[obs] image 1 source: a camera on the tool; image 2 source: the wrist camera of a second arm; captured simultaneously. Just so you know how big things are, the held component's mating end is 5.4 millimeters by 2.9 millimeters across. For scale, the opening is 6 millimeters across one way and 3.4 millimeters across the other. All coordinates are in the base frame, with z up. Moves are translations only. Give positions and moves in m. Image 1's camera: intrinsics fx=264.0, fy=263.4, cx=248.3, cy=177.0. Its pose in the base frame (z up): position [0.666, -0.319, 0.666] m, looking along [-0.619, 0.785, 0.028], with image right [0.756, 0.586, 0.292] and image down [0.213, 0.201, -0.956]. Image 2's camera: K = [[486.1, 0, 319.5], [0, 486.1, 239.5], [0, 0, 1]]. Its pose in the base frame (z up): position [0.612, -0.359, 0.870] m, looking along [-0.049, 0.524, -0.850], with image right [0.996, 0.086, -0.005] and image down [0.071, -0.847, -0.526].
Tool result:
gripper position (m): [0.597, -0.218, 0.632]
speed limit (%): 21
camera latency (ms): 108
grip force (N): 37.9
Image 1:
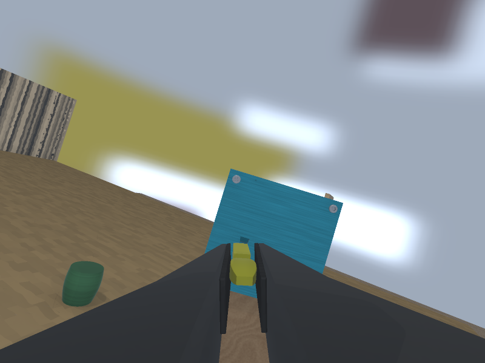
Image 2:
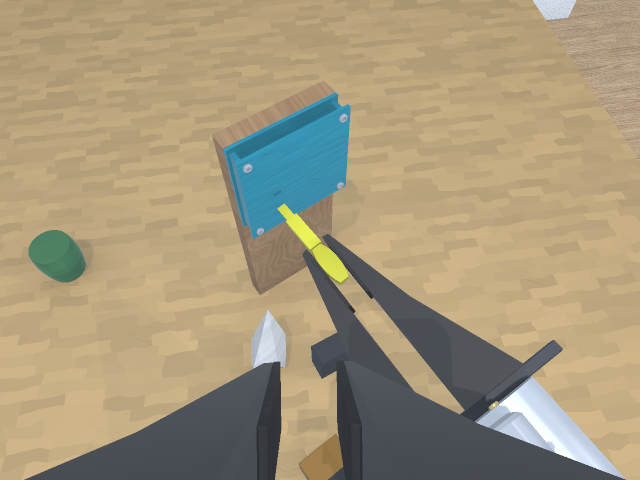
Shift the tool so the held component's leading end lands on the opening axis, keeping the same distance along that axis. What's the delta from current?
[0.002, 0.002, 0.002]
